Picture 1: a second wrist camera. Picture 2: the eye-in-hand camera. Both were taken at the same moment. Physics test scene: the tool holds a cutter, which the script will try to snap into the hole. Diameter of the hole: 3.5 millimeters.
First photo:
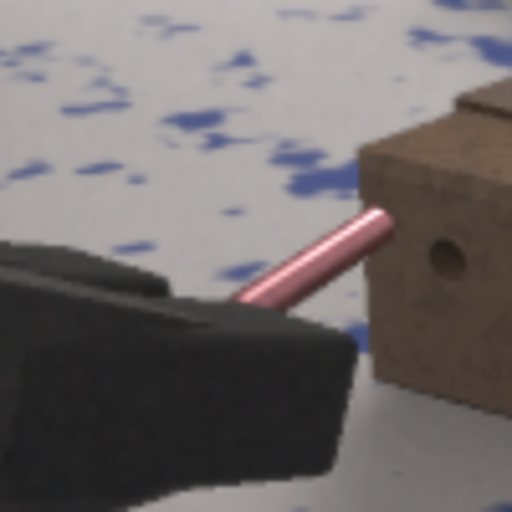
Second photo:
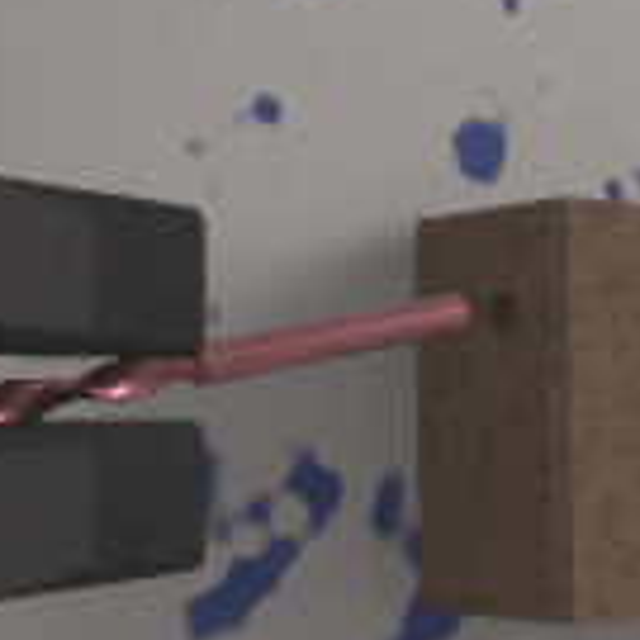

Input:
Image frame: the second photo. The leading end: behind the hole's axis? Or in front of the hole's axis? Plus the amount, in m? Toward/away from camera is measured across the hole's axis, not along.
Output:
in front, 0.006 m
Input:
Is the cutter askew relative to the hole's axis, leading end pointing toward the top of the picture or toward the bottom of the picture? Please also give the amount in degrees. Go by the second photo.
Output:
up, 11.8°
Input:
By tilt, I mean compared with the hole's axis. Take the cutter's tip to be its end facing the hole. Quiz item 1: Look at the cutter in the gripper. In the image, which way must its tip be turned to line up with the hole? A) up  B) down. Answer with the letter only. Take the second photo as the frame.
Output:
B
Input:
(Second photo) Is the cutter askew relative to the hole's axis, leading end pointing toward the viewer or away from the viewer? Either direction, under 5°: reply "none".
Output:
none
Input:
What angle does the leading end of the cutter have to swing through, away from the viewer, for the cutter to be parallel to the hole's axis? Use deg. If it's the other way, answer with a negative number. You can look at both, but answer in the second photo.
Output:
-1.3
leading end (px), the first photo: (377, 225)
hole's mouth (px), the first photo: (447, 259)
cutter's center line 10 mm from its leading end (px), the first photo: (308, 271)
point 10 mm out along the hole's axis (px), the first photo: (364, 299)
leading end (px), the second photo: (459, 312)
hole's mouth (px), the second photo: (502, 313)
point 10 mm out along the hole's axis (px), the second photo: (401, 309)
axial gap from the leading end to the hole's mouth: 0.009 m
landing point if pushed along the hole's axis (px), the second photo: (545, 316)
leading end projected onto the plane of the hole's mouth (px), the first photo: (449, 194)
